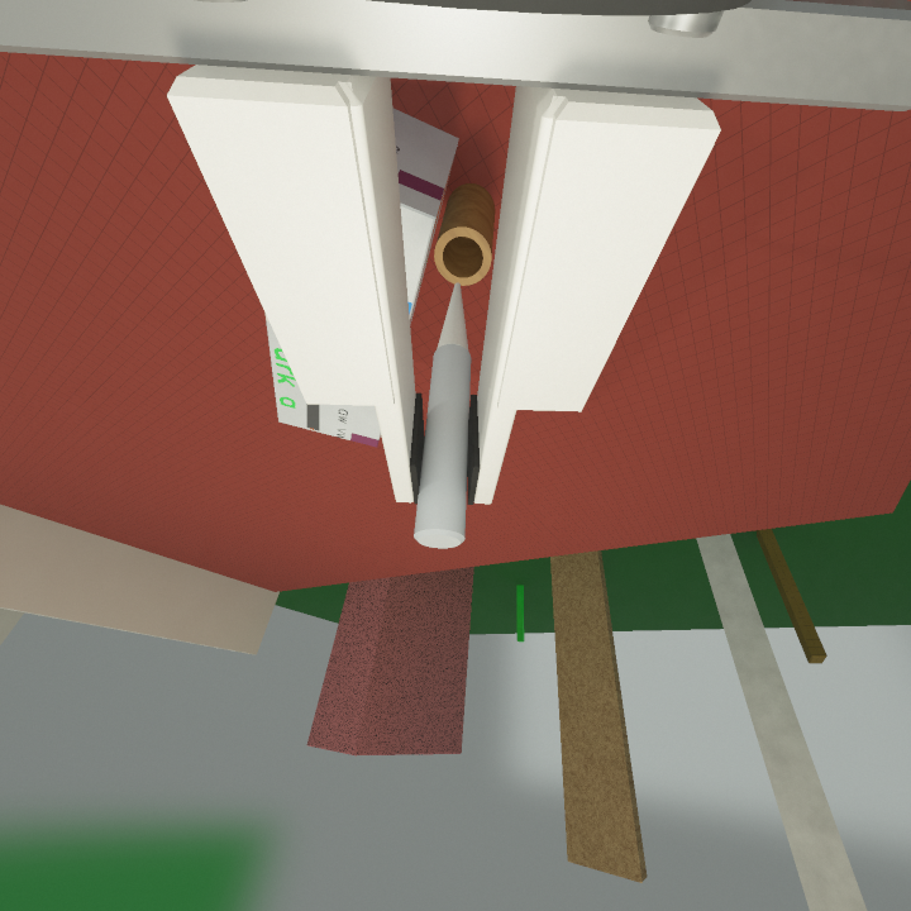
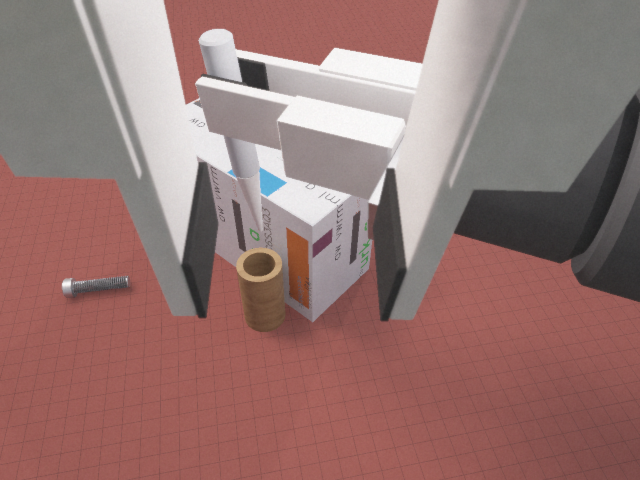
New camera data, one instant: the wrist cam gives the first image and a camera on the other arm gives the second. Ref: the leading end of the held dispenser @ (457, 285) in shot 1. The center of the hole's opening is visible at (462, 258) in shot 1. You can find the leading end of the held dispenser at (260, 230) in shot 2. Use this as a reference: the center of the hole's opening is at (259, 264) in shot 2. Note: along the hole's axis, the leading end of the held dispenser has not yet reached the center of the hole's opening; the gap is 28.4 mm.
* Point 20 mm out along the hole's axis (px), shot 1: (458, 282)
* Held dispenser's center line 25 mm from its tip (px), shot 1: (454, 328)
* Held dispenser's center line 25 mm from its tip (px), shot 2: (252, 193)
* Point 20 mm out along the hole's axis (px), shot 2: (256, 239)
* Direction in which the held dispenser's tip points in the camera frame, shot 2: [0.08, 0.67, 0.74]
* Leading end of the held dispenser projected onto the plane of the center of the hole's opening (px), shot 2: (264, 266)
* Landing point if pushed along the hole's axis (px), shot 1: (463, 250)
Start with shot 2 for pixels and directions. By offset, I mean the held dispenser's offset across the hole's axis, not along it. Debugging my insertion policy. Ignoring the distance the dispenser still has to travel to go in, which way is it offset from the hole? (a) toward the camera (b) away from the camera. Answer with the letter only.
a
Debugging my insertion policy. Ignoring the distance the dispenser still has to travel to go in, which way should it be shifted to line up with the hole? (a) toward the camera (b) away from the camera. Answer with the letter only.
b
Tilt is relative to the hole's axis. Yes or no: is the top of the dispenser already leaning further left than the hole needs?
yes
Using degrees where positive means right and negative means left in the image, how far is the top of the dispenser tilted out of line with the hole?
-5°
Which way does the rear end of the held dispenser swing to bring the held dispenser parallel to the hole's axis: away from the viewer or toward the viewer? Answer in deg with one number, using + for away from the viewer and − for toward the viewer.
0
